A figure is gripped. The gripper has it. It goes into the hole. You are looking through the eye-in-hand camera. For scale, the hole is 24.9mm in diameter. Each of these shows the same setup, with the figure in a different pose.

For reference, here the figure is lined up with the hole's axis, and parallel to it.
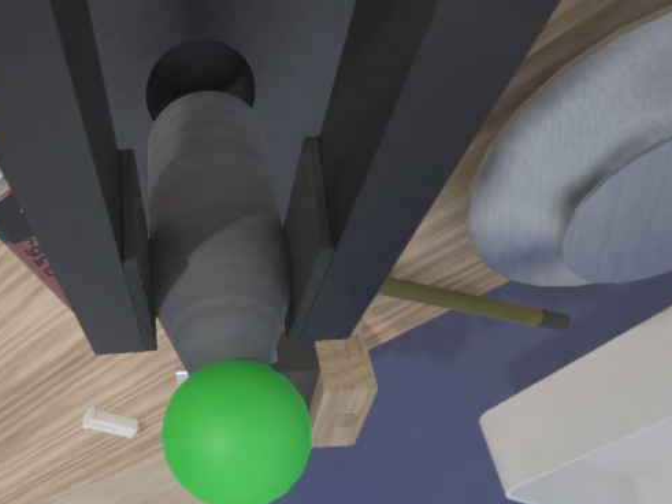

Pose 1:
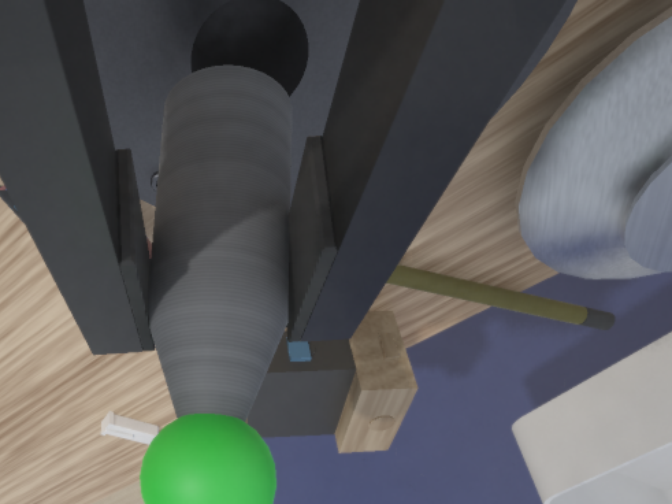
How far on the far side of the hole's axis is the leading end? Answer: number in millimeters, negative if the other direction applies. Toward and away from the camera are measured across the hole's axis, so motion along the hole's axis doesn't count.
-1.6

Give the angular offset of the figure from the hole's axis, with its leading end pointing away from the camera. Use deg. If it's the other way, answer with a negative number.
-18
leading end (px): [227, 113]
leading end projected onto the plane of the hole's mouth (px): [219, 61]

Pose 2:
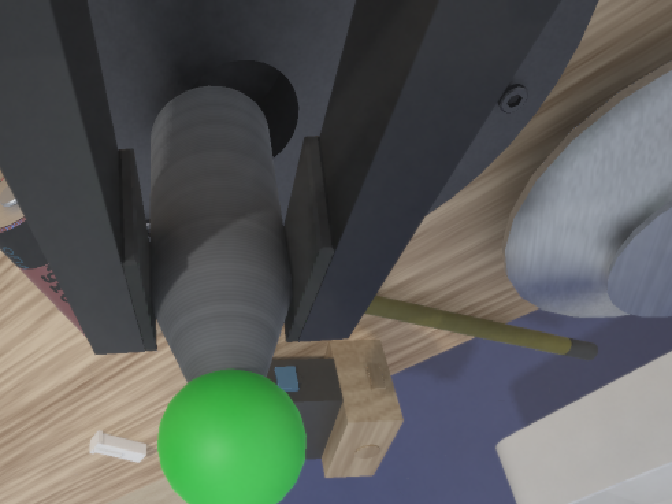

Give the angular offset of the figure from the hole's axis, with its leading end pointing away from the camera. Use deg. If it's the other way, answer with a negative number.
-3
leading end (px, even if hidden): [209, 140]
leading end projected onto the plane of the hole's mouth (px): [207, 124]

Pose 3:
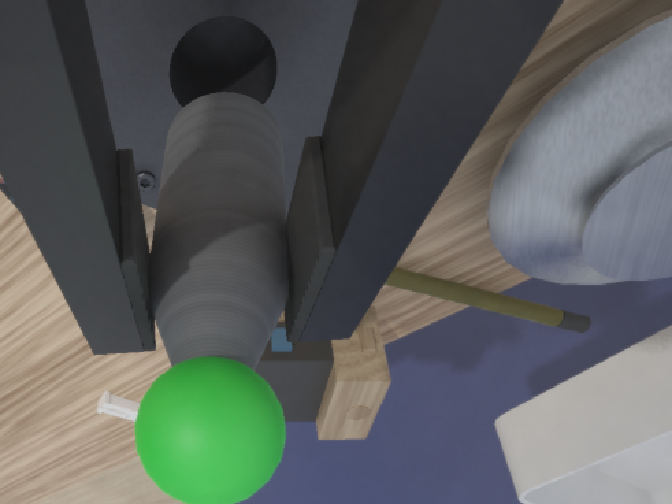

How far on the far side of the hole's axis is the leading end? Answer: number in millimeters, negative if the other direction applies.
2.0

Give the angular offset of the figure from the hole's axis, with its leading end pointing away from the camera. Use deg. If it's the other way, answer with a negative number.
1
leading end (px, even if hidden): [224, 147]
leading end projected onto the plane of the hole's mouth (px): [221, 83]

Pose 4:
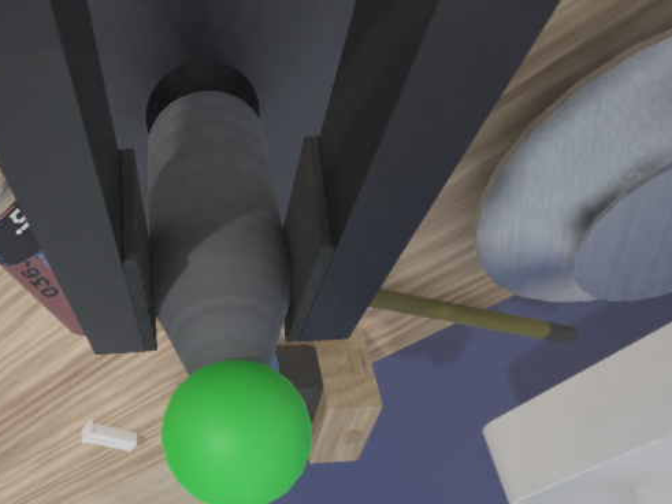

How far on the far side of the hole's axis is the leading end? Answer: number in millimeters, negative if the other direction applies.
0.2

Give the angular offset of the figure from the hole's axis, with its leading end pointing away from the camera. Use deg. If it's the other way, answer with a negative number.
0
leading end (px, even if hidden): [205, 146]
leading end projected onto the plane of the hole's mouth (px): [202, 118]

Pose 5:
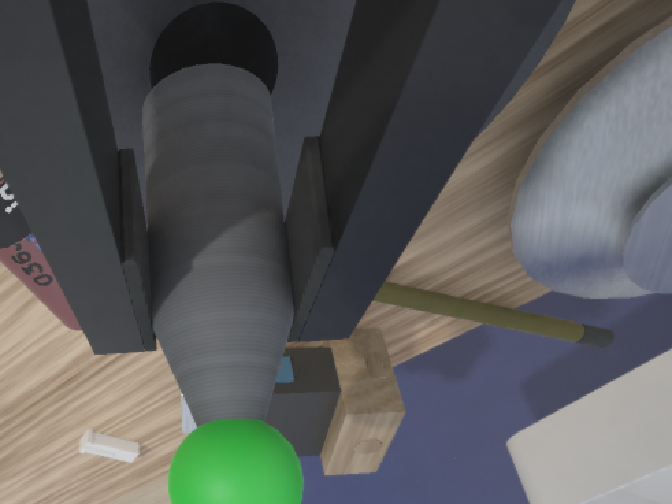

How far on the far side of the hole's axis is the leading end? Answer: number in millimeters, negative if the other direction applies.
2.6

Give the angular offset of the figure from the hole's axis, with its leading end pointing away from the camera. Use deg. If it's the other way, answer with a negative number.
-22
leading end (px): [206, 111]
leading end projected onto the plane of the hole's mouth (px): [203, 88]
